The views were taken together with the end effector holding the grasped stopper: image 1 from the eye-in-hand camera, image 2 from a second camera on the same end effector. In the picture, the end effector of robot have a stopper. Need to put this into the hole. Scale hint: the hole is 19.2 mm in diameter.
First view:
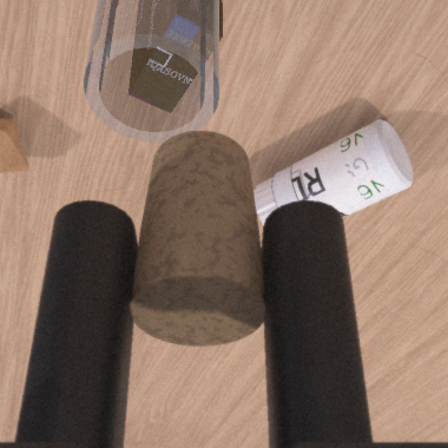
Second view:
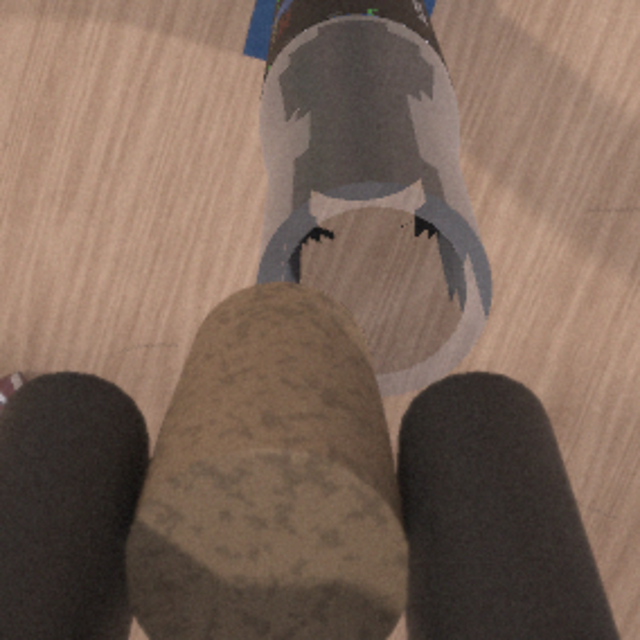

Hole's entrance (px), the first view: (152, 92)
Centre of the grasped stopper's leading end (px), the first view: (201, 166)
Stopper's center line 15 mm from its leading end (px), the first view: (199, 236)
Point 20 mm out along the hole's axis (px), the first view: (145, 173)
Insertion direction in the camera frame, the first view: [0.00, -0.83, 0.55]
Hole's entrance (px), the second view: (374, 292)
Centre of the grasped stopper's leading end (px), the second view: (280, 364)
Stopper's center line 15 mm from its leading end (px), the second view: (274, 457)
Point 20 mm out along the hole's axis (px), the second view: (383, 391)
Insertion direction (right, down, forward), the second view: [0.00, -0.28, 0.96]
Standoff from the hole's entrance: 17.2 mm
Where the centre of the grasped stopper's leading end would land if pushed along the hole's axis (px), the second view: (285, 281)
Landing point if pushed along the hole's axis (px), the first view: (202, 98)

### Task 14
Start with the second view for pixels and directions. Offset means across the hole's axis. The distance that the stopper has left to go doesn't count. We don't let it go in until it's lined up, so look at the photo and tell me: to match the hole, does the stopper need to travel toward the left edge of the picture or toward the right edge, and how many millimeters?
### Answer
Toward the right edge, 9.2 mm

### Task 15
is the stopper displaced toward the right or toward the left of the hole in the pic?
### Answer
toward the left

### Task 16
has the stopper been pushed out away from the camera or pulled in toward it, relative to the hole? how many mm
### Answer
pulled in toward the camera, 1.4 mm

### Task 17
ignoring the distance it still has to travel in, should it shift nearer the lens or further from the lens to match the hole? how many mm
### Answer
further from the lens, 1.4 mm

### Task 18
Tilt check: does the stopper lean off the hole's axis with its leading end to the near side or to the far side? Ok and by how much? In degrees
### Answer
0 deg

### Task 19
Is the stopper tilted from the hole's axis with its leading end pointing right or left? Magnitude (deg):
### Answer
0 deg

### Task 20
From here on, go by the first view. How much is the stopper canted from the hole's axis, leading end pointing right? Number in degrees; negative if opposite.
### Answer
0
